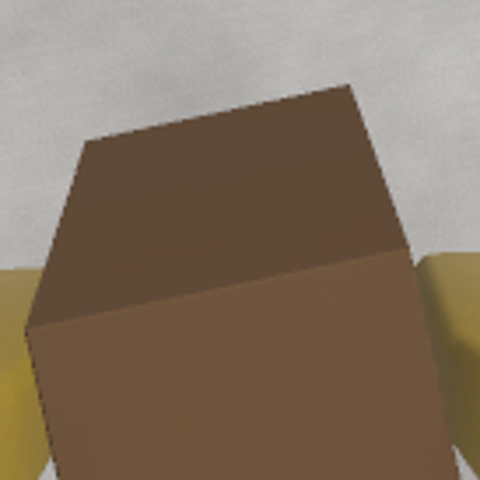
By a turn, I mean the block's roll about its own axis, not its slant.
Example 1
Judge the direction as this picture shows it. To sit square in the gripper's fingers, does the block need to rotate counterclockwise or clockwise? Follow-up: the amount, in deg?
Clockwise, 10°
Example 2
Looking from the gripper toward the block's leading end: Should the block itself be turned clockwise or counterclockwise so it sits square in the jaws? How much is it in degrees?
Clockwise, 10°
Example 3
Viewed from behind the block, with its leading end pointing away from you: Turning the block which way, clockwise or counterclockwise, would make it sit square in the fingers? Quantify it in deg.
Clockwise, 10°
